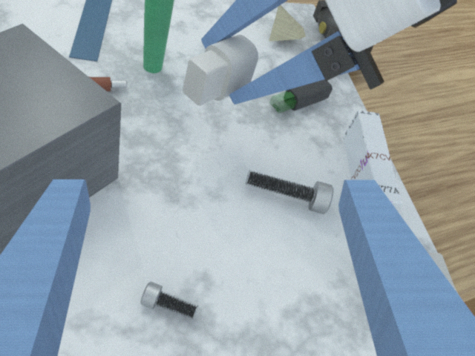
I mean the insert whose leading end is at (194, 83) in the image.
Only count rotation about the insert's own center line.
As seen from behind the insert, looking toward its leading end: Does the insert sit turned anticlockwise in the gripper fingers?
no
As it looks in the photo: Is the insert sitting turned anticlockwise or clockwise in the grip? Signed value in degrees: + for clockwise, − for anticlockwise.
-31
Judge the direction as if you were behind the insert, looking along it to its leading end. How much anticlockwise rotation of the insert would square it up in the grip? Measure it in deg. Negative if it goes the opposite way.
+31
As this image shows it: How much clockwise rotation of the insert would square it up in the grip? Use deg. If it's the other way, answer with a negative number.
+31
